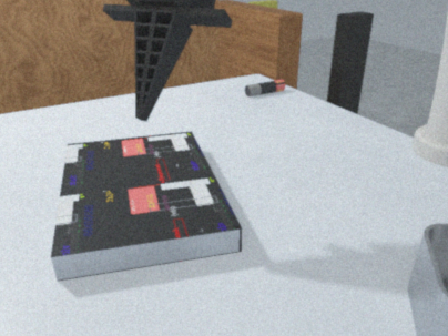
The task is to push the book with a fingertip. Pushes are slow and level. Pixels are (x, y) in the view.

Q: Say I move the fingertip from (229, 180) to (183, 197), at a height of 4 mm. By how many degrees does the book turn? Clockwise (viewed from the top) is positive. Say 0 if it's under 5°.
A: 11
